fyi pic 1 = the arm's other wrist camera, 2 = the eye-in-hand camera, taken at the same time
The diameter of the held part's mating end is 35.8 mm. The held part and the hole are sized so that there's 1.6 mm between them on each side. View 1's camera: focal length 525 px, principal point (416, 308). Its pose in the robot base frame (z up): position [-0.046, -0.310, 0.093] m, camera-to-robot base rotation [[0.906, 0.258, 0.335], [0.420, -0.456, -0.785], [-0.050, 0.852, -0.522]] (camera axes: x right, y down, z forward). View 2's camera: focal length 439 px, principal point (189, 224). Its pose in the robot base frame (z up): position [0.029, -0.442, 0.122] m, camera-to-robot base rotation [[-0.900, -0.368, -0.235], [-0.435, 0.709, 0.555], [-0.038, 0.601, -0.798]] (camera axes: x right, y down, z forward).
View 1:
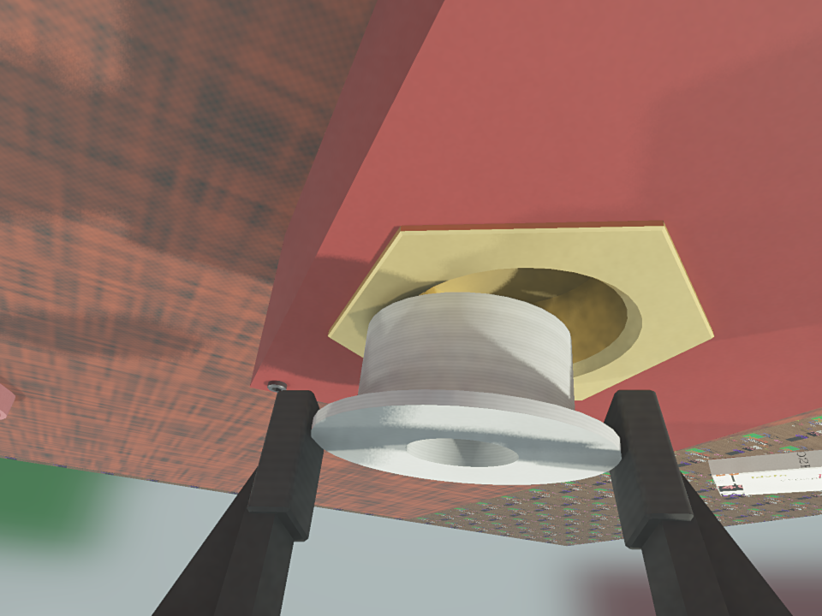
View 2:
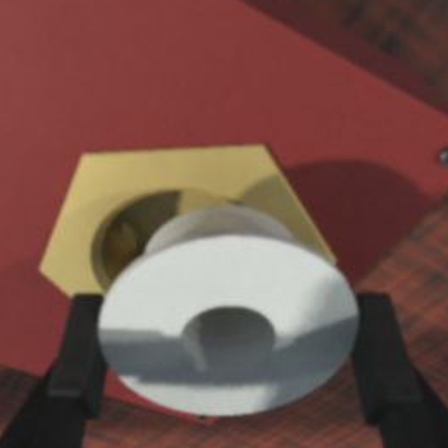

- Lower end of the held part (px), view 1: (467, 343)
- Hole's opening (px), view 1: (513, 338)
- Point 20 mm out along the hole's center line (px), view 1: (519, 448)
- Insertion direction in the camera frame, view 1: [0.05, -0.85, 0.52]
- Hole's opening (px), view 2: (184, 267)
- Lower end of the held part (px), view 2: (220, 272)
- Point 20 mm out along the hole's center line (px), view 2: (179, 337)
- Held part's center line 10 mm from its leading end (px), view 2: (224, 303)
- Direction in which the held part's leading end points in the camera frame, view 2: [-0.01, -0.56, 0.83]
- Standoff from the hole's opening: 1.4 mm
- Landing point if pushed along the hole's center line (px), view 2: (220, 268)
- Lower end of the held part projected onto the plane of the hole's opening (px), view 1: (467, 336)
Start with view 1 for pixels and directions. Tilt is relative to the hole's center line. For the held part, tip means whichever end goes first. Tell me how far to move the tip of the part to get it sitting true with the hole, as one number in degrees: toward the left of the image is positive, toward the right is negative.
2.9°
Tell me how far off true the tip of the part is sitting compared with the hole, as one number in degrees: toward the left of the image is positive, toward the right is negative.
-2.9°
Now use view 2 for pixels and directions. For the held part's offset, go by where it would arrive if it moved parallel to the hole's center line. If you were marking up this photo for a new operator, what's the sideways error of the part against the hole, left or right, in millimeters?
Right, 8.4 mm
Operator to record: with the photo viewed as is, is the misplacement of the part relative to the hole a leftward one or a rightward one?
Rightward
